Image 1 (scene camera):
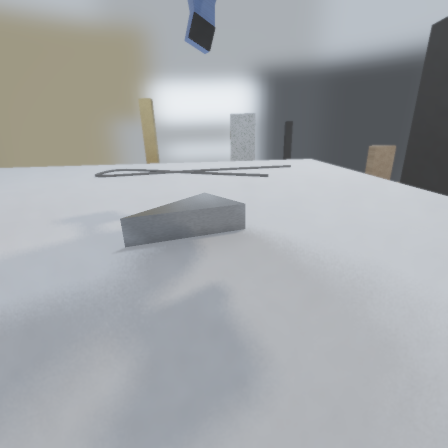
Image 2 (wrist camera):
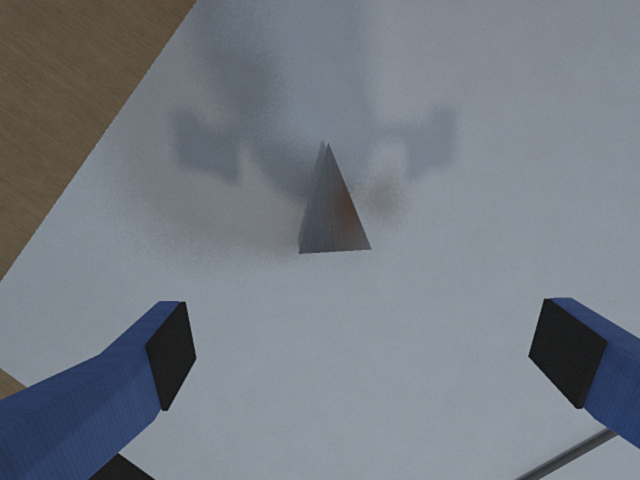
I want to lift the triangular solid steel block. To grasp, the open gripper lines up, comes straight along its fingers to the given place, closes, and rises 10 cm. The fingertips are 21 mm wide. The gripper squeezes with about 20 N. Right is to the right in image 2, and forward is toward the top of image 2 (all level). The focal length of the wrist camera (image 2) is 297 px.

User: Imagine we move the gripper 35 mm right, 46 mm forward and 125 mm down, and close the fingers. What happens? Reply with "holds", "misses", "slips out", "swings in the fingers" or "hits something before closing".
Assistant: hits something before closing

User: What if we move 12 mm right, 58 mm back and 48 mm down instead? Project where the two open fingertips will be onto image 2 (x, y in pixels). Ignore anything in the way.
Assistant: (261, 422) and (487, 421)

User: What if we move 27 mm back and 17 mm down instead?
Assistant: (211, 391) and (502, 390)

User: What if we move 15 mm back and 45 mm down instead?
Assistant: (234, 334) and (465, 332)

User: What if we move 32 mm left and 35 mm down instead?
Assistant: (154, 305) and (401, 303)

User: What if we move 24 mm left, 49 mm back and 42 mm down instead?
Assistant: (179, 410) and (414, 409)
